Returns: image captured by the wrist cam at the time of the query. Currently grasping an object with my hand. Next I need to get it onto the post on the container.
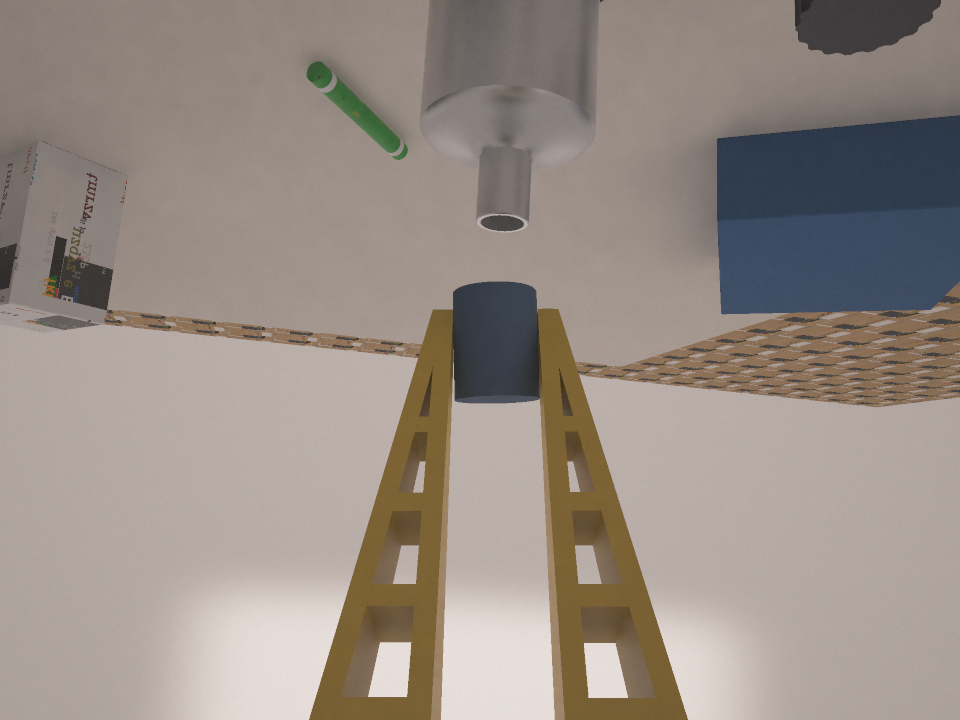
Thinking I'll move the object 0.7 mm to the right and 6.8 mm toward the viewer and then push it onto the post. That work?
Not yet. That move goes the wrong way. Swing the object's tail end 5° to the left, pivoting on its leading end. Shift the object 0.7 mm to the right and 6.8 mm away from the viewer. Then slide it straight on.
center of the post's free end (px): x=502, y=223
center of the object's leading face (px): x=494, y=291
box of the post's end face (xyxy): [475, 213, 528, 232]
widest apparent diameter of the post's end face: 53 px
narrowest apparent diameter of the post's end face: 19 px
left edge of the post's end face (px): x=475, y=222
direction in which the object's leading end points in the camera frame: [-0.02, -0.99, 0.15]
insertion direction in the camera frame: [0.06, -0.98, 0.19]
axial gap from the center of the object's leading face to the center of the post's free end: 15.8 mm
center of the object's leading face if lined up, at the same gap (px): x=497, y=301
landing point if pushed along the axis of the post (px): x=499, y=210
